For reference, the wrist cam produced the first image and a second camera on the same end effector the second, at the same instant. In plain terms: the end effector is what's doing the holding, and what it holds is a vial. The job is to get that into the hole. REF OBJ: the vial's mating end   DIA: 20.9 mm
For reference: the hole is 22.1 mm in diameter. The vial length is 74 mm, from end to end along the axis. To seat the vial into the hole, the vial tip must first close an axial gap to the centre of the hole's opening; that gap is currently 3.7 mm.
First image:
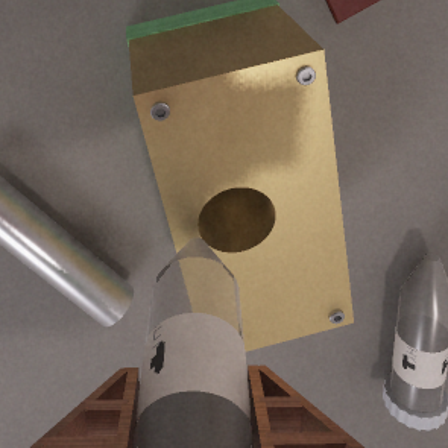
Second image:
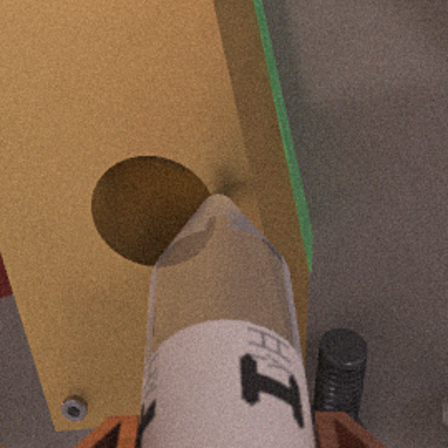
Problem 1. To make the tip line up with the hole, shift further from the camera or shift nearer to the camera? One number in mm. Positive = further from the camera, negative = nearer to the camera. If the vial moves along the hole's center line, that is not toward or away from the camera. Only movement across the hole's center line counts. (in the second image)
+7.1

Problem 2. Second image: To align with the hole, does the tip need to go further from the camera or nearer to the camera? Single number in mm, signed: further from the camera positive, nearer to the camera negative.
+7.1

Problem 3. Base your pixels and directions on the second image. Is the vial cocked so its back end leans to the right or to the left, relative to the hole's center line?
right

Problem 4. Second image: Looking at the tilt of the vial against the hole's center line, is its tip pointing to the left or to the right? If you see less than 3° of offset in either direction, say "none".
left

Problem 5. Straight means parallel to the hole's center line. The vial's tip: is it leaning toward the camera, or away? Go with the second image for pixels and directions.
toward
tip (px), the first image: (196, 245)
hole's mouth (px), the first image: (237, 220)
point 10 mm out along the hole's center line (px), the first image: (244, 244)
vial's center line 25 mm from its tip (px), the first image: (195, 312)
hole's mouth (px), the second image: (152, 212)
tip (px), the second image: (217, 207)
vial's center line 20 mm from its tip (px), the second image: (220, 292)
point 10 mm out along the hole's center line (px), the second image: (140, 246)
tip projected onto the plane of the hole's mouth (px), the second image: (220, 195)
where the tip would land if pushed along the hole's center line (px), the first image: (194, 236)
